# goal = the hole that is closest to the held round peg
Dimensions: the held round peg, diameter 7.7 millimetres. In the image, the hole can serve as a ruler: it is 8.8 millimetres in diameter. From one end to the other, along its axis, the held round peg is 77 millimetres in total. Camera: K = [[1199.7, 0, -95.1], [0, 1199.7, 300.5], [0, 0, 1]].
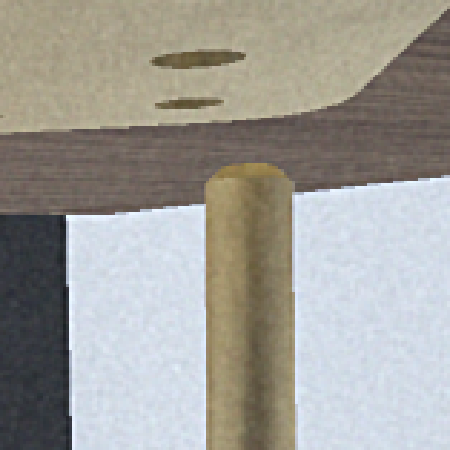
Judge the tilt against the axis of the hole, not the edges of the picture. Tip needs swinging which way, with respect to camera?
Toward the camera.

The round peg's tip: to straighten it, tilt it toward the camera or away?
Toward, by 5°.

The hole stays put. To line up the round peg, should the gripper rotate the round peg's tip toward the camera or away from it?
Rotate the tip 5° toward the camera.

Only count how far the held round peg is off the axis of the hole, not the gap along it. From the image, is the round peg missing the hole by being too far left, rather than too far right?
No
